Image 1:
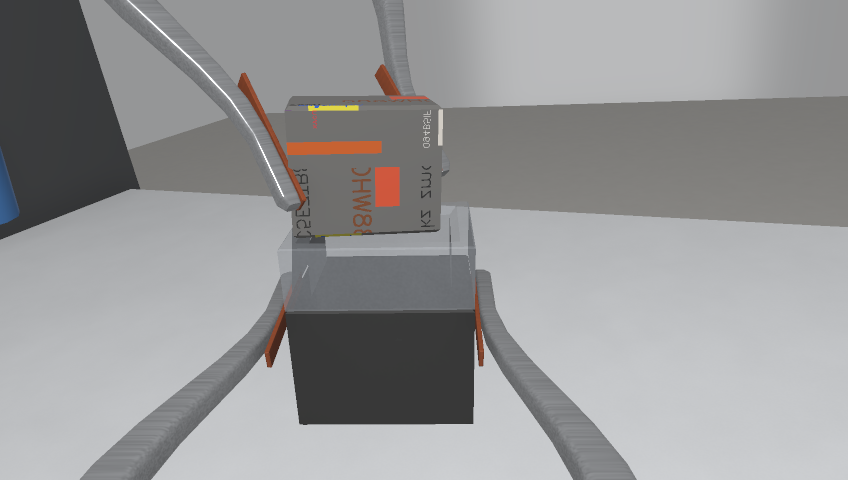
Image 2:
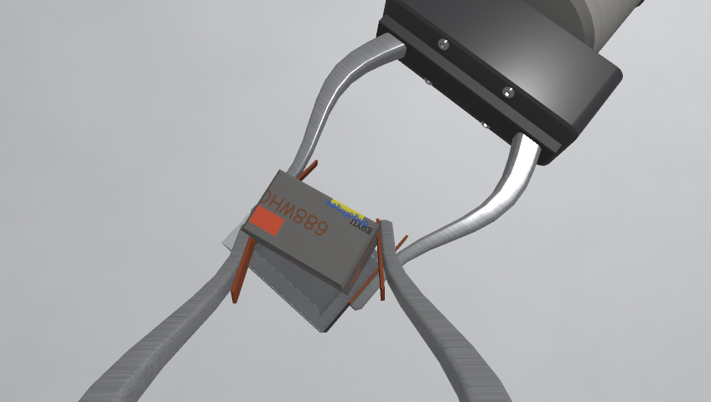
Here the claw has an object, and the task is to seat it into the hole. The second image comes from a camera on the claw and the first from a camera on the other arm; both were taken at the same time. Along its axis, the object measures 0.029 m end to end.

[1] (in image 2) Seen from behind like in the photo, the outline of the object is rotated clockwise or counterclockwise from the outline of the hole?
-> counterclockwise
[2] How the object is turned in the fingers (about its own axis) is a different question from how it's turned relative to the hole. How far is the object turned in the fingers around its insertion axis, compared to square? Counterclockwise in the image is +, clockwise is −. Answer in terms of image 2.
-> -31°
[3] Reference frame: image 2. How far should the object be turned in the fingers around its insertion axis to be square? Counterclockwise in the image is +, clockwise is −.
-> 31°
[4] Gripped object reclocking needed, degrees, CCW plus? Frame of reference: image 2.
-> +31°
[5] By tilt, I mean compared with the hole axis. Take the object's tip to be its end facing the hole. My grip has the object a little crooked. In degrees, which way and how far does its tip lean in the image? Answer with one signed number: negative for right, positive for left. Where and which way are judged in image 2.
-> -3°
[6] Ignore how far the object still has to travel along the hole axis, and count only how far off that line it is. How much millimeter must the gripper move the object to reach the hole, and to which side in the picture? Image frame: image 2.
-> 6.3 mm to the left
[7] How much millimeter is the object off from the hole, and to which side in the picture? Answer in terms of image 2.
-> 6.3 mm to the right
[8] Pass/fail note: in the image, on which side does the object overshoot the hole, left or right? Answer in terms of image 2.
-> Right
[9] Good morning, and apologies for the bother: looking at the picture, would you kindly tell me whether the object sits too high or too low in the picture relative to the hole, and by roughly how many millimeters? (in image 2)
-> Too high, by 1.7 mm
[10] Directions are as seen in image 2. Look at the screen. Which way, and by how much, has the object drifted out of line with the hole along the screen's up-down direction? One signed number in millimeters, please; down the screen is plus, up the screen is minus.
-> -1.7 mm
